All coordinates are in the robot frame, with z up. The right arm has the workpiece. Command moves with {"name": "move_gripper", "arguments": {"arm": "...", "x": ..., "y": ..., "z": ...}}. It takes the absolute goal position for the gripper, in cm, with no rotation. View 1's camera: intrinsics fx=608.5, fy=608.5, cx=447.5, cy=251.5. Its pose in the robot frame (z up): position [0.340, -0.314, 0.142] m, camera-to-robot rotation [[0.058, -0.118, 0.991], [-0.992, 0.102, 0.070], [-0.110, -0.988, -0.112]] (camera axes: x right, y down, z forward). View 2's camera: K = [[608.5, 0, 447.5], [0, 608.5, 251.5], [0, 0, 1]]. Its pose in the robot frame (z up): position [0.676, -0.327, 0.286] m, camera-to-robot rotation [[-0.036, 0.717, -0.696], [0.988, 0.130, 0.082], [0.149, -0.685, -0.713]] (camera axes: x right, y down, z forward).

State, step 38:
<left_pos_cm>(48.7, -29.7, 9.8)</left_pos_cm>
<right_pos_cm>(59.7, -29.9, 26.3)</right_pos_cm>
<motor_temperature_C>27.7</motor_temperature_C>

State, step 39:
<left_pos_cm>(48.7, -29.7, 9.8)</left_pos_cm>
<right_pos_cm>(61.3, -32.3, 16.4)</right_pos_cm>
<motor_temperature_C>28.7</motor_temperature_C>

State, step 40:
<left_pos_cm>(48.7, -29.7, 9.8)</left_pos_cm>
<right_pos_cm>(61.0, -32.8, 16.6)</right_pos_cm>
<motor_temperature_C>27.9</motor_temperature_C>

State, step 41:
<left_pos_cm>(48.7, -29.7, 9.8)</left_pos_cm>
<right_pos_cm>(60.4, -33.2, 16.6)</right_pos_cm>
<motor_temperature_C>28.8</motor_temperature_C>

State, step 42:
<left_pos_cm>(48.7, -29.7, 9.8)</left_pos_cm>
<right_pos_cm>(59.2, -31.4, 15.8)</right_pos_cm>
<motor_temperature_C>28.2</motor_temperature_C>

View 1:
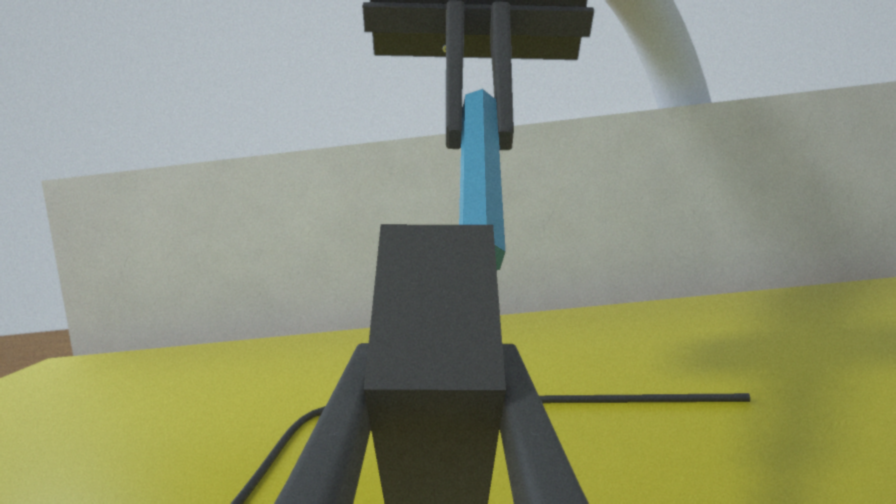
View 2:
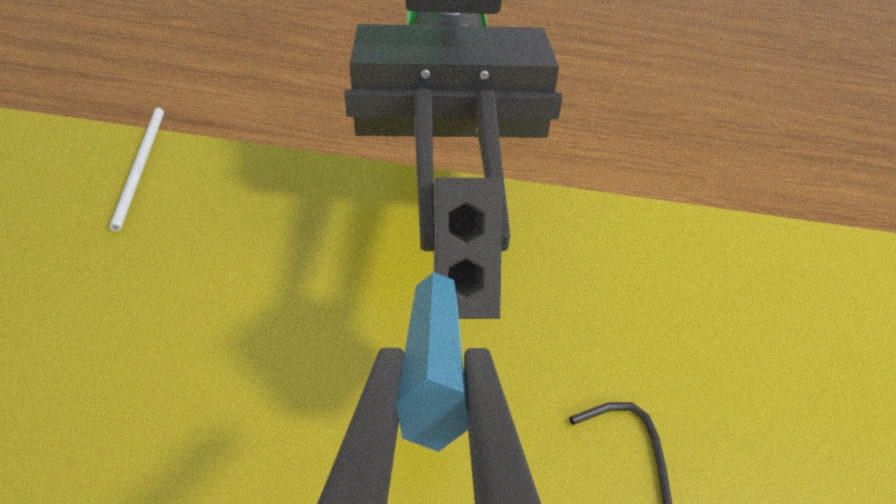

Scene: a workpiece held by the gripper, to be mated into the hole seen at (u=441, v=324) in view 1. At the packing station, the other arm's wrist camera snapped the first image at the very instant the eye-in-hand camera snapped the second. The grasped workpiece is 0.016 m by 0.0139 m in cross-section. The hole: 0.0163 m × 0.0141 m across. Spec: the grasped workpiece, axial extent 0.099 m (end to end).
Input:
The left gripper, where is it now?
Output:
(48.7, -29.7, 9.8)

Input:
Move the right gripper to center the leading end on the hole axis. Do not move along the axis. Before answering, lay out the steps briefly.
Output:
Now at (59.2, -31.4, 15.8)
Move by (-0.2, 1.2, 0.3)
x: 59.2 - 0.2 = 59.0
y: -31.4 + 1.2 = -30.2
z: 15.8 + 0.3 = 16.1
So: {"name": "move_gripper", "arguments": {"arm": "right", "x": 59.0, "y": -30.2, "z": 16.1}}

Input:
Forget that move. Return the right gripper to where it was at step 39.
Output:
{"name": "move_gripper", "arguments": {"arm": "right", "x": 61.3, "y": -32.3, "z": 16.4}}
